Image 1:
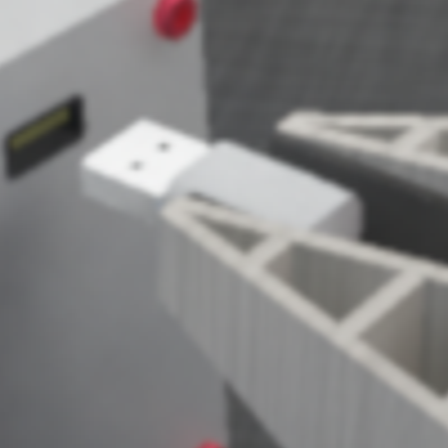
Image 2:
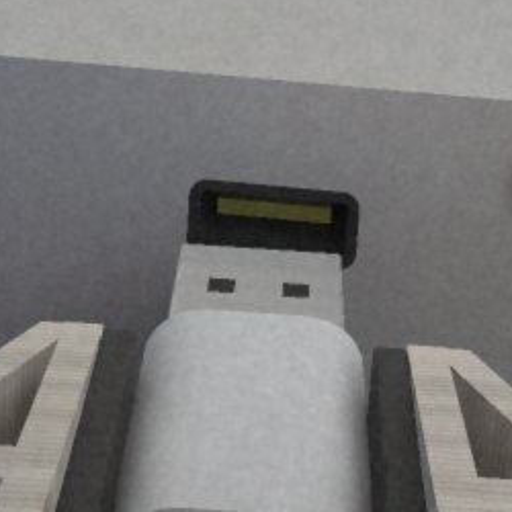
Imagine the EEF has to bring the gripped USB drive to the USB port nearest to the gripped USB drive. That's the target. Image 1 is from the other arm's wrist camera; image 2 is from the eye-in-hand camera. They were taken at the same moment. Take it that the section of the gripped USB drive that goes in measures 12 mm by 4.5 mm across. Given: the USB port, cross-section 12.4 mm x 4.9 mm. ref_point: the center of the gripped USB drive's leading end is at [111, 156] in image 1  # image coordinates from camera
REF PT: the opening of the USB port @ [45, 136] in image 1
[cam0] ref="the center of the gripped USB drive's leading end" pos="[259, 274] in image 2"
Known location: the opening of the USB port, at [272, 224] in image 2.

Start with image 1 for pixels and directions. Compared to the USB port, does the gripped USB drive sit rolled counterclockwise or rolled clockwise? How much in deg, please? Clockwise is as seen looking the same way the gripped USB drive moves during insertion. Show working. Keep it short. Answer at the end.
Across its leading end, its midline runs from [111, 140] to [111, 173]
Matched to the USB port, that would run from [111, 140] to [112, 172]
So it's rolled about 0°
Final answer: 0 degrees
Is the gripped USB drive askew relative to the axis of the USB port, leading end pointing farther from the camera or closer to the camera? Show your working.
Leading end at [111, 156]
20 mm back along its center line: [249, 212]
If it were straight, that would be at [241, 205]
The difference has a component of 11.2 px farther from the camera
At about 5.02 px/mm, that's 11.2 / 5.02 = 2.2 mm
Its back end leans asin(2.2 / 20) = 6° that way, so its leading end points closer to the camera
Final answer: closer
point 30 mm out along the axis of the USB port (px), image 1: [234, 208]
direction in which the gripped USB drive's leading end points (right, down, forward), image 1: [-0.79, -0.31, 0.52]
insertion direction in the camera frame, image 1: [-0.74, -0.26, 0.62]
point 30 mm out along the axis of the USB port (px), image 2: [226, 421]
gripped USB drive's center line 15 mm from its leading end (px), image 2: [251, 396]
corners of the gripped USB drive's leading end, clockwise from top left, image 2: [181, 242], [341, 252], [336, 306], [178, 295]
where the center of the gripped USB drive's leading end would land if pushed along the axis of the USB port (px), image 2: [273, 216]
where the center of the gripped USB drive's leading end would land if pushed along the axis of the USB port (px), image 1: [44, 131]
